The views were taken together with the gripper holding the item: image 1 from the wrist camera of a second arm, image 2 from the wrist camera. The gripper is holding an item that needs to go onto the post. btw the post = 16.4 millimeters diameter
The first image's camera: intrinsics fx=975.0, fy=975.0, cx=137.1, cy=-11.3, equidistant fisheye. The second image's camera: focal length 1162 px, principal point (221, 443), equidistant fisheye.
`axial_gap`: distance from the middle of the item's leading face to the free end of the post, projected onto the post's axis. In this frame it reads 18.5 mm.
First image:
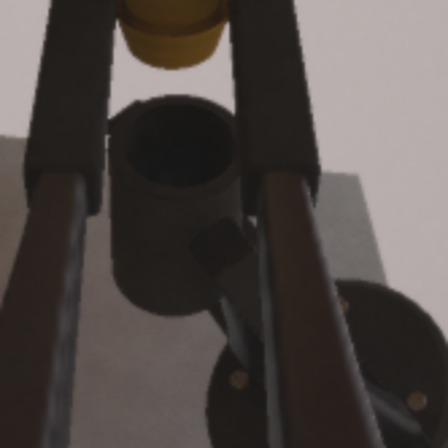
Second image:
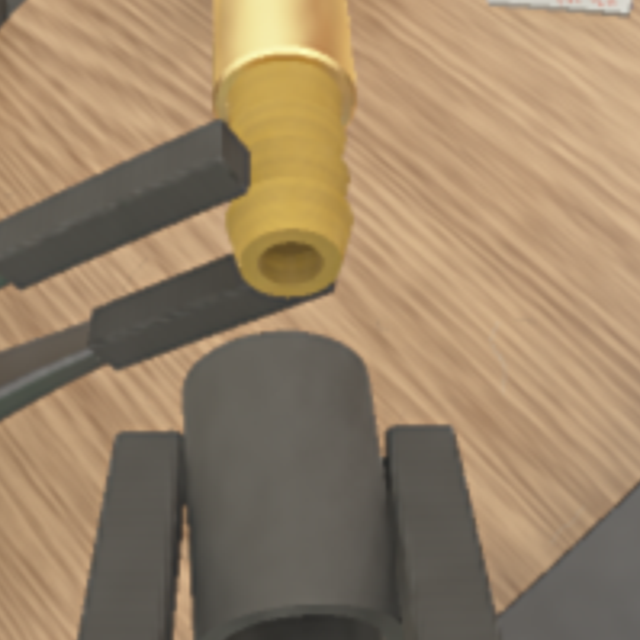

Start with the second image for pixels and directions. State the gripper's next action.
Swing the item's rear end 4 deg to the left, pivoting on its leading end. Move the item 2 mm to the right. Then slide it straight on.
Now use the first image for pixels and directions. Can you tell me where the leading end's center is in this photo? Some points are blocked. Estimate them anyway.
(179, 143)
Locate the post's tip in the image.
(172, 39)
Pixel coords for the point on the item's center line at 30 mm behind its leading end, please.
(173, 258)
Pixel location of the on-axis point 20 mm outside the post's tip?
(172, 142)
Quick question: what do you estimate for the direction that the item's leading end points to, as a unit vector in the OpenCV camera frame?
[0.00, -0.77, -0.64]
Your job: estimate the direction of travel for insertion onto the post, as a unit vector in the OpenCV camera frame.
[-0.02, -0.81, -0.59]
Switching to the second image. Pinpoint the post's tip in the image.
(290, 263)
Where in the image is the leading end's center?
(275, 386)
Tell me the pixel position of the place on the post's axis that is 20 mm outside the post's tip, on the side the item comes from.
(295, 397)
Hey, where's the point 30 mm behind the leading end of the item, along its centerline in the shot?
(298, 630)
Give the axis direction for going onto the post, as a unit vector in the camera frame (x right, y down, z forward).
[0.01, -0.85, 0.53]
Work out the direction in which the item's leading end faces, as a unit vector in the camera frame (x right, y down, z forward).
[-0.05, -0.84, 0.54]
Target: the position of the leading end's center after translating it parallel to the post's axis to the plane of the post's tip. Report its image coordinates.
(273, 263)
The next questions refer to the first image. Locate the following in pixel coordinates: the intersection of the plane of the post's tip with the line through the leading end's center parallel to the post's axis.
(180, 48)
